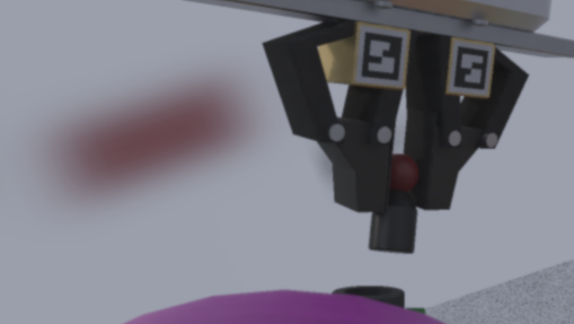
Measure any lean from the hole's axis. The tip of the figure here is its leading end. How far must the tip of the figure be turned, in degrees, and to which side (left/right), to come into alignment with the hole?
5.4 degrees, right
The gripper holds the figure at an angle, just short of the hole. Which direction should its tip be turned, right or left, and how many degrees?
Right, 5.4 degrees
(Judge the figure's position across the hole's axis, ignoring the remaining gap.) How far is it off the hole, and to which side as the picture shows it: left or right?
6.9 mm to the right
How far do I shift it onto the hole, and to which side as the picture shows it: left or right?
6.9 mm to the left
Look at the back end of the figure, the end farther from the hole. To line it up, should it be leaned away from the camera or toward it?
Toward it
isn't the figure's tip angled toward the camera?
yes
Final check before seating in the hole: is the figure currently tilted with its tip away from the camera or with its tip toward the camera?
It is tilted with its tip 9.2° toward the camera.
